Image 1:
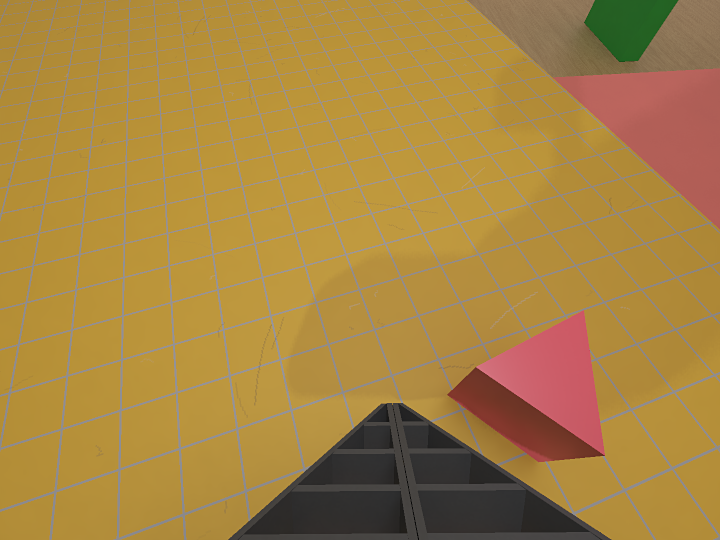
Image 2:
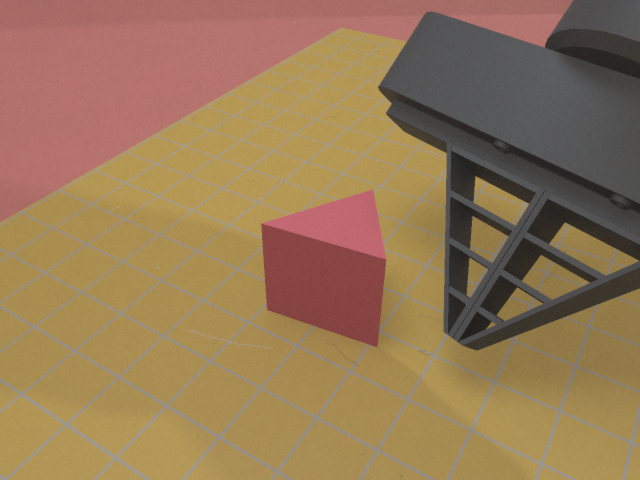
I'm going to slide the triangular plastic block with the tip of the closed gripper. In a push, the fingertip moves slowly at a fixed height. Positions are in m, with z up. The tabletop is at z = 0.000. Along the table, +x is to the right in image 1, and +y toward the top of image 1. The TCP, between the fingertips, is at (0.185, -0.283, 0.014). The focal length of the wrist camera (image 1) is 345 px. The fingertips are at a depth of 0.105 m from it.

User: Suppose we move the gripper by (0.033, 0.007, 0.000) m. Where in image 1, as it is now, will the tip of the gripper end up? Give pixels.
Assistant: (497, 396)

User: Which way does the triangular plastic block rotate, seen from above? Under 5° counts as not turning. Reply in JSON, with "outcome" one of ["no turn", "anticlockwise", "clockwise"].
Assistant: {"outcome": "clockwise"}
